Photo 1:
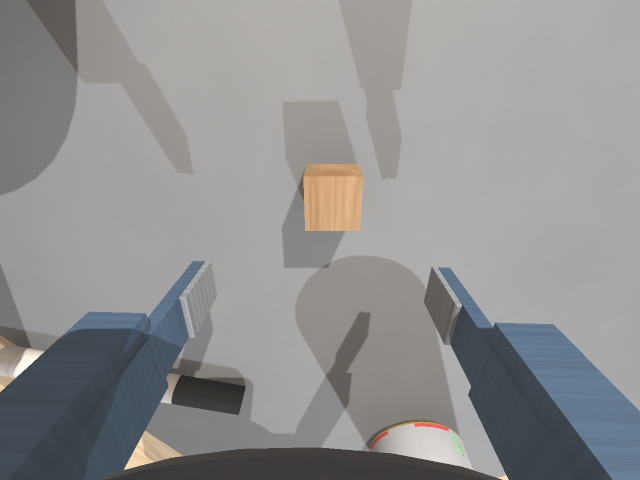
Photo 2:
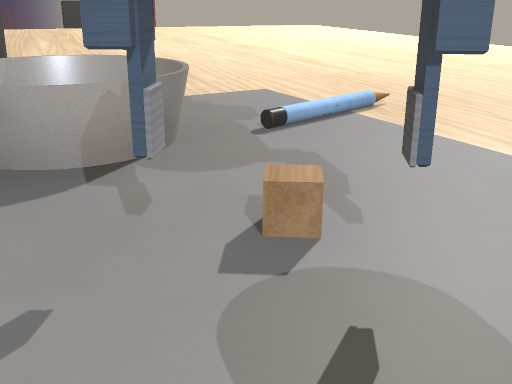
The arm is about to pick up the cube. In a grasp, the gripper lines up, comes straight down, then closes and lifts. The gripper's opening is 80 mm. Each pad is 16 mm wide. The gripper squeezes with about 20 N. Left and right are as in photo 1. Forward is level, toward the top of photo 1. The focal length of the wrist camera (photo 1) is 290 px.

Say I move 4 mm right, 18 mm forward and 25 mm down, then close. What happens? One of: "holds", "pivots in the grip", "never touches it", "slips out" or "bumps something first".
holds

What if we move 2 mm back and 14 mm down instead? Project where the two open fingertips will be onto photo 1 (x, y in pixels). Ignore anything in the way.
(227, 263) and (417, 267)

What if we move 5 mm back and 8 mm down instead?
(223, 276) and (418, 281)

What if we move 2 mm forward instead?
(214, 274) and (427, 280)

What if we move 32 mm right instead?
(298, 279) and (512, 284)

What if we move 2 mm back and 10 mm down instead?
(224, 267) and (418, 272)
